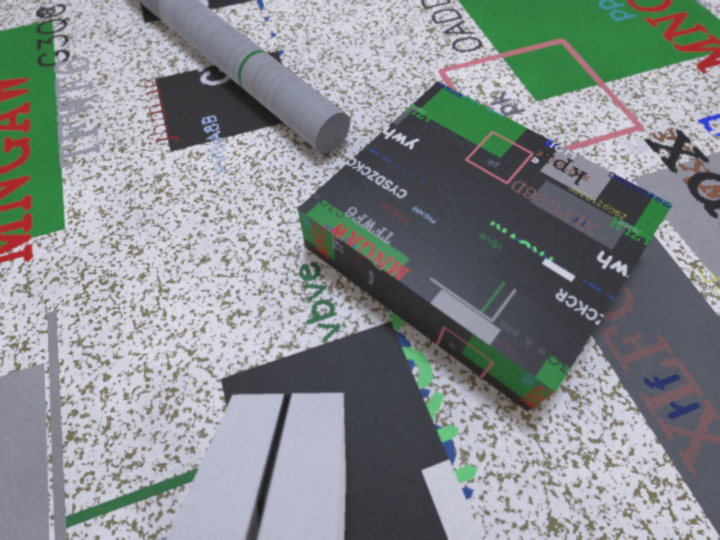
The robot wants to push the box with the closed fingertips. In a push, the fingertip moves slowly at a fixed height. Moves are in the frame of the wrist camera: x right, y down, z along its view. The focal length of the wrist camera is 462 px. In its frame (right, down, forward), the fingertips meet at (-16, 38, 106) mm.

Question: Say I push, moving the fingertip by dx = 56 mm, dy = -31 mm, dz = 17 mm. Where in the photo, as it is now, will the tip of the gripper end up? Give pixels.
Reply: (511, 296)

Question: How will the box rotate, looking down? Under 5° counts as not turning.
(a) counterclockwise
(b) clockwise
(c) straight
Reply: a

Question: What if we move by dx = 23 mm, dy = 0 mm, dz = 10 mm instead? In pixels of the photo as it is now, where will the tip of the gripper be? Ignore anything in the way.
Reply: (389, 421)

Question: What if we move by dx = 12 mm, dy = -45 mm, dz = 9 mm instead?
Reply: (345, 242)
